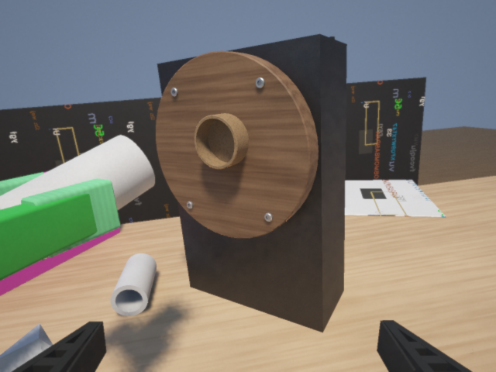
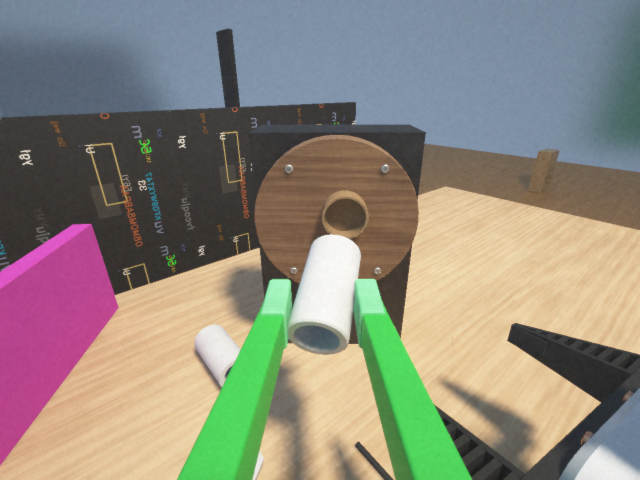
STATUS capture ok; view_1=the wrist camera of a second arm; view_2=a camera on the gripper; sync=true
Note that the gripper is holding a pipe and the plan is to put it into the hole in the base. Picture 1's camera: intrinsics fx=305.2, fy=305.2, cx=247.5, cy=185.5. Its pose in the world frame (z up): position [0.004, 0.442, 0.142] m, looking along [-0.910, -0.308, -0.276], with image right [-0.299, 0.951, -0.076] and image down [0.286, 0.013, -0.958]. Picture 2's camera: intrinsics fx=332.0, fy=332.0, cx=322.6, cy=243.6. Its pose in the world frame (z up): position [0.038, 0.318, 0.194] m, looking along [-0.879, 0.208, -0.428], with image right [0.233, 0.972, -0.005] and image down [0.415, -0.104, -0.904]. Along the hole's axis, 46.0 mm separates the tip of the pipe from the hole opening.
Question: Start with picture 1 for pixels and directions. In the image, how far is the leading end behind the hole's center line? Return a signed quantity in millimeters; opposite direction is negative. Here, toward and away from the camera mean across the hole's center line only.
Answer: +6.8
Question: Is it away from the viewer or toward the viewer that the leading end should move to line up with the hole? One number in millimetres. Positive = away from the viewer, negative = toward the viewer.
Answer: -6.8
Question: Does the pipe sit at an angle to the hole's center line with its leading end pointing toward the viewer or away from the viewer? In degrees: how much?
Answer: toward, 13°
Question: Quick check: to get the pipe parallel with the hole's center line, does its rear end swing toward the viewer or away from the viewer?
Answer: toward
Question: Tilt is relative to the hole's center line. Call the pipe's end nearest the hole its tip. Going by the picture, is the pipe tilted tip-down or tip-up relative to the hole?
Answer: tip-up
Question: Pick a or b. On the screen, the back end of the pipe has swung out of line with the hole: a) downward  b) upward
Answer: a
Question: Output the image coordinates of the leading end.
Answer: [134, 162]
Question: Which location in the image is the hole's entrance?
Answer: [214, 142]
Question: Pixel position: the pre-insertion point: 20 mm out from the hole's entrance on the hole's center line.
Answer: [188, 149]
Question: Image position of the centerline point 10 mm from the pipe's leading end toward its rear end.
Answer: [114, 174]
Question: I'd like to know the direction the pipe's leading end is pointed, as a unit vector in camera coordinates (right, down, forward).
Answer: [0.61, -0.53, 0.58]
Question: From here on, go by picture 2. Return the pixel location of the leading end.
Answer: [335, 253]
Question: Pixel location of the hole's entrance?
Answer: [345, 218]
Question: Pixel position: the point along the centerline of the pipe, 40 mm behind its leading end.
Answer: [320, 323]
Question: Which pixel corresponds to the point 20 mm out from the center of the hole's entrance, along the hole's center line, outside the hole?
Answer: [346, 231]
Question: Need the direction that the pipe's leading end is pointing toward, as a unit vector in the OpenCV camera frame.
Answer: [0.18, -0.68, 0.71]
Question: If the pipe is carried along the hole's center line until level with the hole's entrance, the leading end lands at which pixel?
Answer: [334, 219]
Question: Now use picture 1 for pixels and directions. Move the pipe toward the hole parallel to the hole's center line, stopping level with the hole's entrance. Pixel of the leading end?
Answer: [204, 144]
